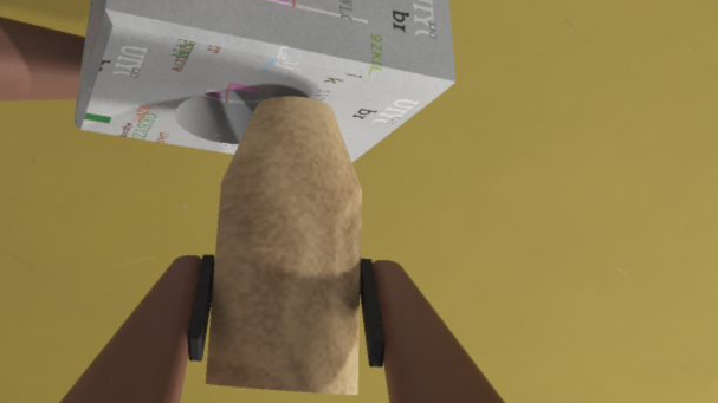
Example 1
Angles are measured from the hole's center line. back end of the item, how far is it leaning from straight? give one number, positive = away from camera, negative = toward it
+6.1°
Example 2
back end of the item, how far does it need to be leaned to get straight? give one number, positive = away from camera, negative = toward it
-6.1°
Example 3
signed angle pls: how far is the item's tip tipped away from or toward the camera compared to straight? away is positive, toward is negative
-6.1°
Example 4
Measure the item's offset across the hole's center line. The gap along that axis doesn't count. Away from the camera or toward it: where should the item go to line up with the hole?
Away from it
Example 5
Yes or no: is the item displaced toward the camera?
Yes
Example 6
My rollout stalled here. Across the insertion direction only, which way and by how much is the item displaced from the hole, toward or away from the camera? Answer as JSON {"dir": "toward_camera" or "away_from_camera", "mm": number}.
{"dir": "toward_camera", "mm": 12}
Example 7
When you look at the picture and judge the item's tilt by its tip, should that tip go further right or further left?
The tip should go further left.
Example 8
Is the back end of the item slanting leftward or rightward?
It slants leftward.
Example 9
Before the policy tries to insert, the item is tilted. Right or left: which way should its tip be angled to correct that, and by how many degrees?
Left, 1.7 degrees
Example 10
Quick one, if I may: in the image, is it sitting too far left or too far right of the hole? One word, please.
right
